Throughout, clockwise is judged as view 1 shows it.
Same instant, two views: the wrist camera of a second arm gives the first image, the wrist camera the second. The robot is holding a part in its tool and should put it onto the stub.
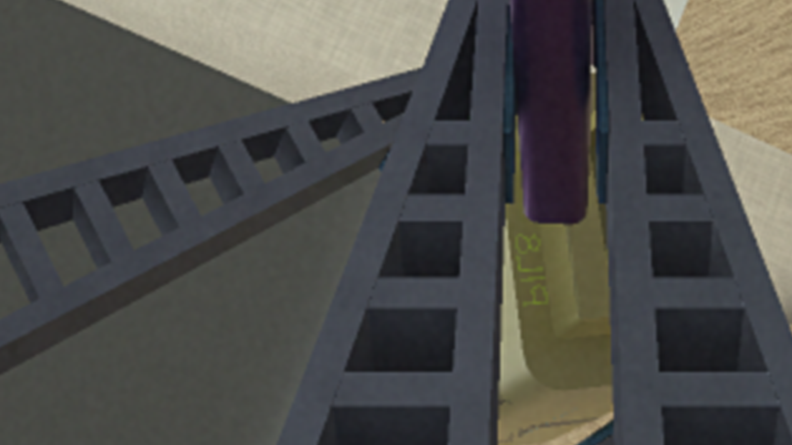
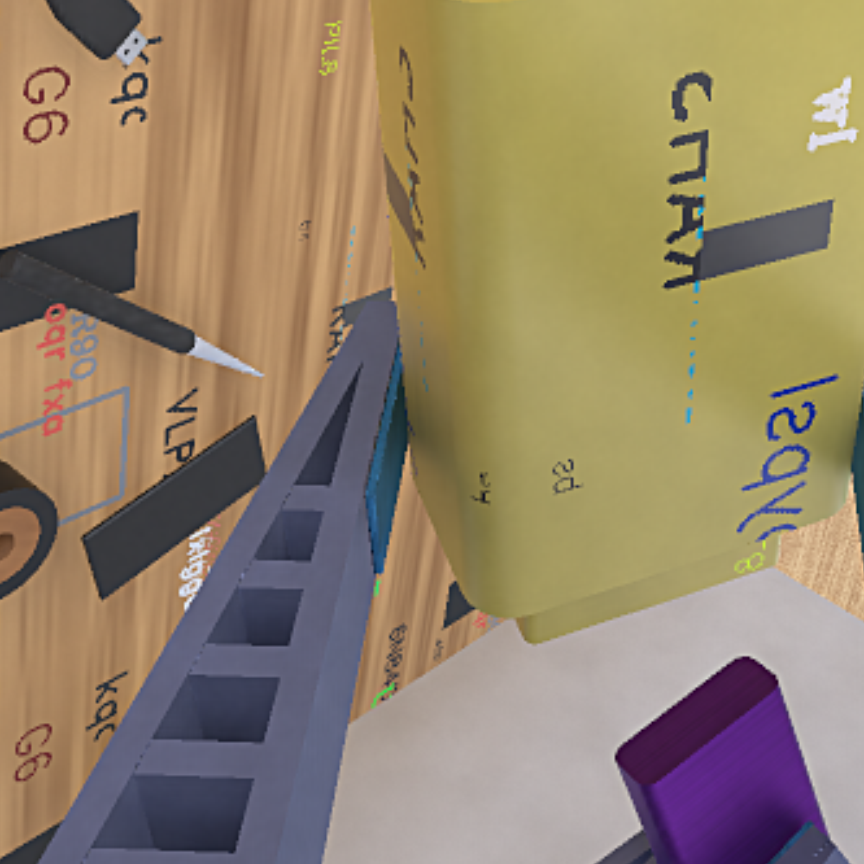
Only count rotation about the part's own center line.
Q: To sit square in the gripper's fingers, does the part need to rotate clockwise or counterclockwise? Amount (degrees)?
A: Counterclockwise, 25 degrees
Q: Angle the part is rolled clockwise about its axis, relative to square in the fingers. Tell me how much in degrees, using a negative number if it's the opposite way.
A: 25
